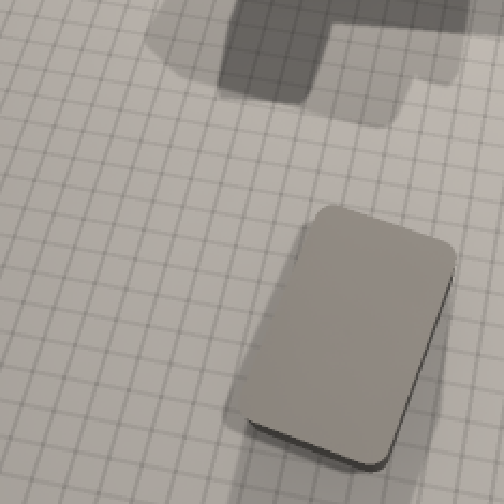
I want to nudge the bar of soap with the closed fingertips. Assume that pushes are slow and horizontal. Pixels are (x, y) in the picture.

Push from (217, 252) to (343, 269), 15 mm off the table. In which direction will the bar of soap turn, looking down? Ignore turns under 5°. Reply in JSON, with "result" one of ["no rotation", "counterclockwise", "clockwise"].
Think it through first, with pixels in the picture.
In the picture, it goes mostly right.
The center of mass is at (352, 336).
The push's line passes above the center of mass.
Pushing right, above the center of mass, turns it clockwise.
Answer: {"result": "clockwise"}
